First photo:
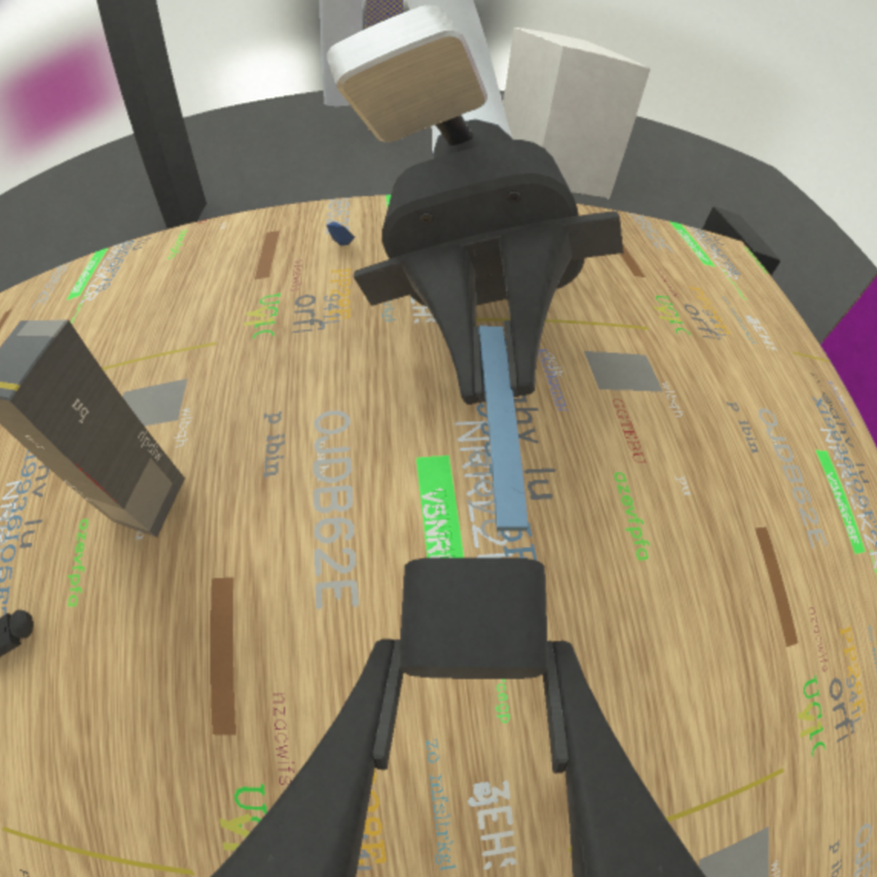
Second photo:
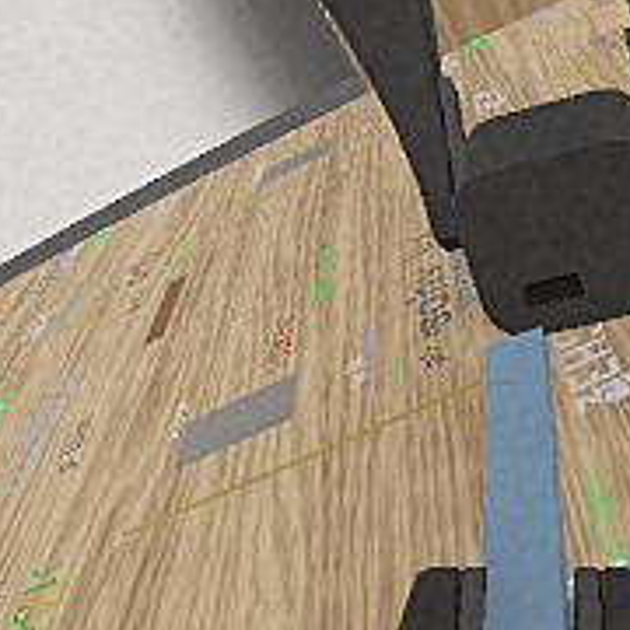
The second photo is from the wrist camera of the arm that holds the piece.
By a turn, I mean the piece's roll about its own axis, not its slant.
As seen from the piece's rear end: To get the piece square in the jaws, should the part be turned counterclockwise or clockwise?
clockwise
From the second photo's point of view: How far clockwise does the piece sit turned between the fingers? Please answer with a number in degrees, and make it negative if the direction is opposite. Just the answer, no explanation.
-19
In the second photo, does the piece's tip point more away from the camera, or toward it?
away
